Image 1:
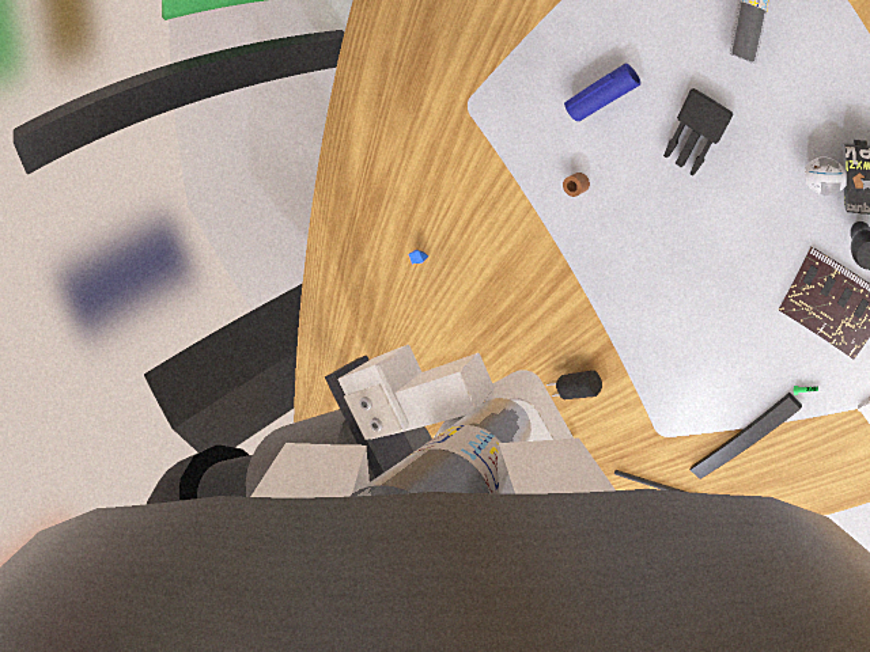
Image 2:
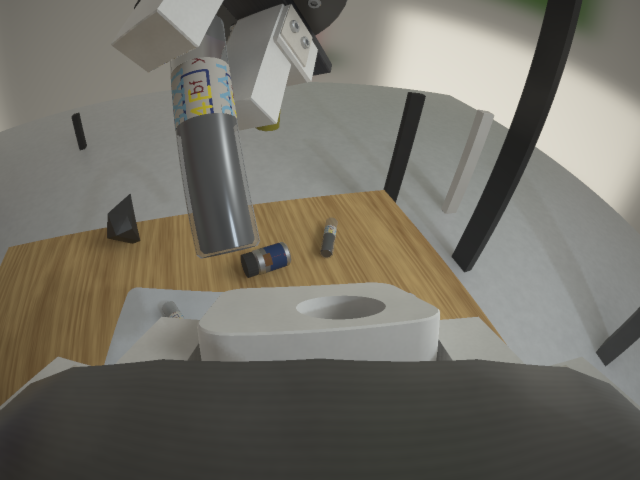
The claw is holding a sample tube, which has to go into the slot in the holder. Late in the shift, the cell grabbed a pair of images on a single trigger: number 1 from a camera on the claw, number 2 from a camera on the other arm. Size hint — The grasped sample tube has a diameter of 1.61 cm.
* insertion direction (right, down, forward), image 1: [0.27, -0.16, 0.95]
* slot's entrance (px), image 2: x=340, y=305
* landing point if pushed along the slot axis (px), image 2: x=231, y=294
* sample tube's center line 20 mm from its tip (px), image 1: x=482, y=448

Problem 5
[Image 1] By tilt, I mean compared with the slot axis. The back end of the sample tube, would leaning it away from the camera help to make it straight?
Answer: Yes

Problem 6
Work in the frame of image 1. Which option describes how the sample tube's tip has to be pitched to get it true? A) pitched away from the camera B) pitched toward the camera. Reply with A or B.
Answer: B

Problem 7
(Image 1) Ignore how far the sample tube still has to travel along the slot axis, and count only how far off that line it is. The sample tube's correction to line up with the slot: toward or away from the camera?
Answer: Away
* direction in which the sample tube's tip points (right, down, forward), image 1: [0.34, 0.00, 0.94]
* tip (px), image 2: x=229, y=251
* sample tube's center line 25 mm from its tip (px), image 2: x=210, y=152

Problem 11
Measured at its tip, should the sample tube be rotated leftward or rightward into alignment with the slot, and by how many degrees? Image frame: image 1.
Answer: Leftward, 6.3°

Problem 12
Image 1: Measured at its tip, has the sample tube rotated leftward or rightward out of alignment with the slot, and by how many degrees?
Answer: Rightward, 6.3°
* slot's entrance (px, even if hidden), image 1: x=502, y=496
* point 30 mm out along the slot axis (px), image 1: x=486, y=558
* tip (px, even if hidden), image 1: x=501, y=427
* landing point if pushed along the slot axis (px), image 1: x=505, y=413
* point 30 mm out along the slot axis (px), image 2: x=337, y=157

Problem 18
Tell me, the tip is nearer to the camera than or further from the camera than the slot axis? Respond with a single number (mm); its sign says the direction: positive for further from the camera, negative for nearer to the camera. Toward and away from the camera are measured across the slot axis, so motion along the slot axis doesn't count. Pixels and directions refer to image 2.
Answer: 15
